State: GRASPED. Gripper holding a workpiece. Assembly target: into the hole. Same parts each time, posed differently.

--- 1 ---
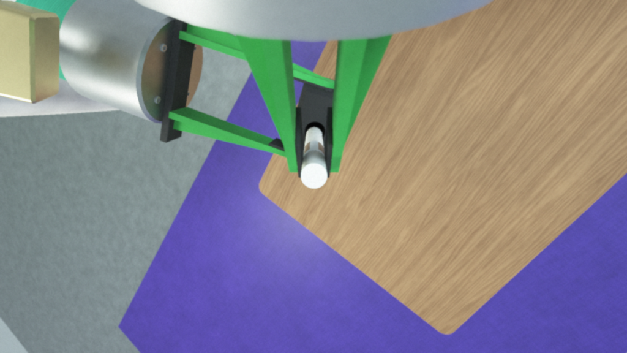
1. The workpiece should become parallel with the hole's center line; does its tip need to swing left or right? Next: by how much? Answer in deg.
0°
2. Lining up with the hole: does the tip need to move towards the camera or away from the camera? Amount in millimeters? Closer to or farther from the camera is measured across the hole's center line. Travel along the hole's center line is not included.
Towards, 2 mm
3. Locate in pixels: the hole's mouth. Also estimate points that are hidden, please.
(314, 131)
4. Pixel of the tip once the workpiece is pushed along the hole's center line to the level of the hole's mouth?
(314, 134)
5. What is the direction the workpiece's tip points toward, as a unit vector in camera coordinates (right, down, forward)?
[0.00, -0.29, 0.96]
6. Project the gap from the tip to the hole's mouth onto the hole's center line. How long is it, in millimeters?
1 mm

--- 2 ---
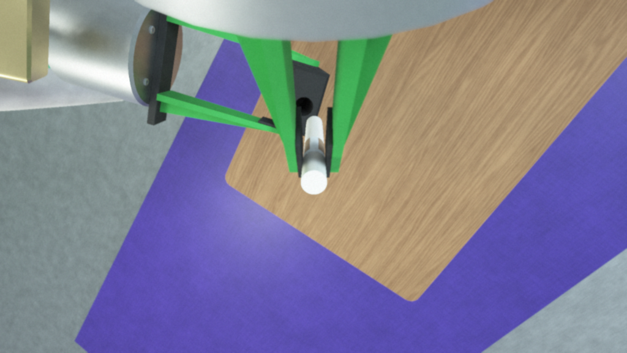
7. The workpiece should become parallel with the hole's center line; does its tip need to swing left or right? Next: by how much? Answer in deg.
Left, 9°
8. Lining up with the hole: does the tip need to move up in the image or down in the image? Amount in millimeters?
Up, 5 mm
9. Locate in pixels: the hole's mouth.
(303, 106)
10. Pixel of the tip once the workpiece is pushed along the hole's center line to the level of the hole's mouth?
(308, 113)
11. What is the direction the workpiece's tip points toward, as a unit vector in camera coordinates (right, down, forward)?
[0.00, -0.40, 0.92]
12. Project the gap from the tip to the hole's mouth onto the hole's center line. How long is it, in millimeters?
Can't tell exactly from nearly end-on: about 6 to 31 mm. A side view would settle it.
